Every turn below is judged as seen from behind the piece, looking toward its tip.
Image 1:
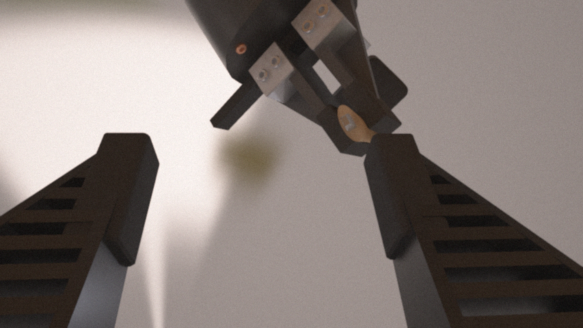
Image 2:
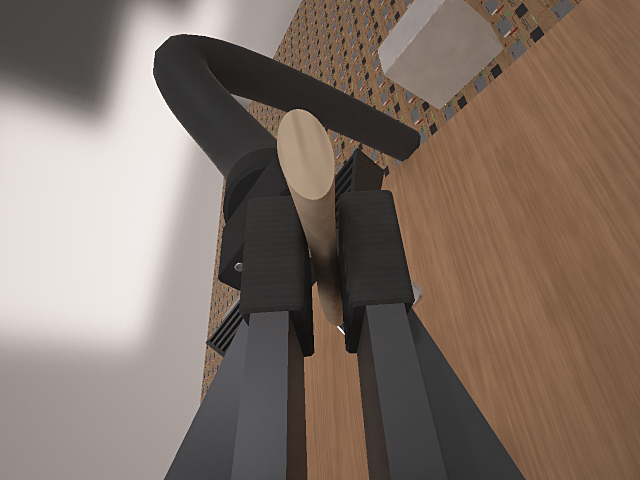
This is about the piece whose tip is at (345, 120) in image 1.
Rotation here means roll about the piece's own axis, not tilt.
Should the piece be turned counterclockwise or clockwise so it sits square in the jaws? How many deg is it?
clockwise, 9 degrees
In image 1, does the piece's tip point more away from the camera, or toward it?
toward
